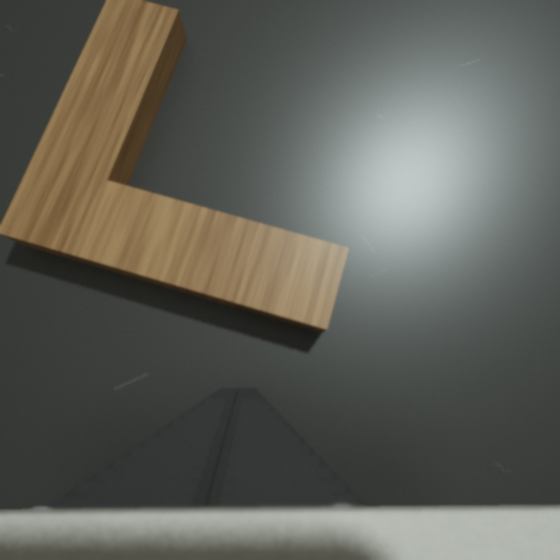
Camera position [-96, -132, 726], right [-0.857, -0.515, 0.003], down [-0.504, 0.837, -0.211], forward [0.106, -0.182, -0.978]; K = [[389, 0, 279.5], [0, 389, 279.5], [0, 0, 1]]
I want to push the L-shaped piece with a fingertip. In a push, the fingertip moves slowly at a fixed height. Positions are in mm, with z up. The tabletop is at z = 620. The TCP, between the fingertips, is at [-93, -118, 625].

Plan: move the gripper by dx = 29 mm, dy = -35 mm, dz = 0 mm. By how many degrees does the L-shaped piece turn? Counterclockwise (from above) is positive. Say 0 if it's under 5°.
17

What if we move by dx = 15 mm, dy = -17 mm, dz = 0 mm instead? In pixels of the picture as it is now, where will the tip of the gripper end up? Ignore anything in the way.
[223, 317]

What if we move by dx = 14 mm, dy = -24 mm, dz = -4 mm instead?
[243, 300]

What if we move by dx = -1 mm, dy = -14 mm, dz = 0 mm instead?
[271, 361]

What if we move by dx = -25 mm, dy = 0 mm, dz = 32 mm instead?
[353, 515]

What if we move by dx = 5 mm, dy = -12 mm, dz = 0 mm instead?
[246, 355]
